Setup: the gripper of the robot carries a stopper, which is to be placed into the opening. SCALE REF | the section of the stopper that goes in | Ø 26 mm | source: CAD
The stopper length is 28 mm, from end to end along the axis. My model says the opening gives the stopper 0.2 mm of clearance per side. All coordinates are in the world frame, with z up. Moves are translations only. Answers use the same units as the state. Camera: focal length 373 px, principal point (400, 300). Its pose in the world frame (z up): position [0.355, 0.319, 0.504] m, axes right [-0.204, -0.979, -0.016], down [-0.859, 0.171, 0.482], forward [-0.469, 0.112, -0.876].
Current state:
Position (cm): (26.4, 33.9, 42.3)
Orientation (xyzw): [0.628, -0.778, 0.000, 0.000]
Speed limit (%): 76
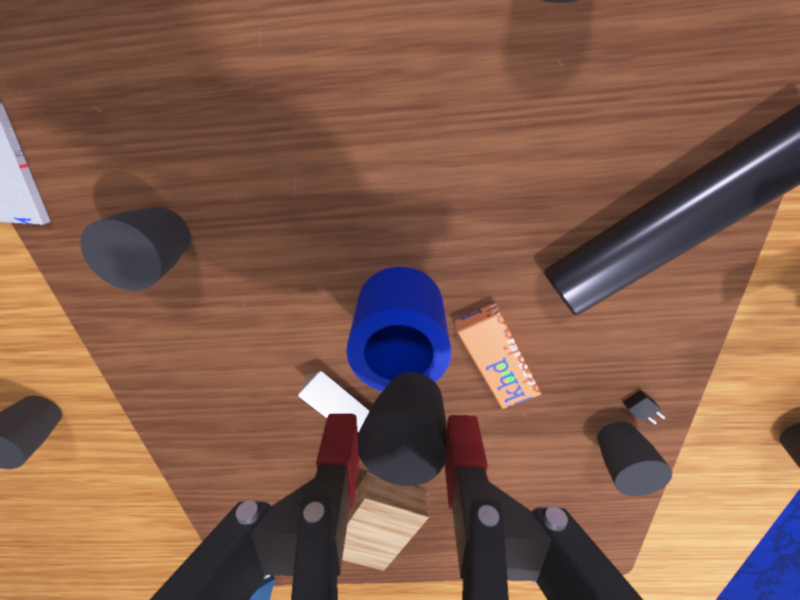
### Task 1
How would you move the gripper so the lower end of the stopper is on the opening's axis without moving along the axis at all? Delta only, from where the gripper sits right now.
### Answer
(1.3, 0.3, 0.0)
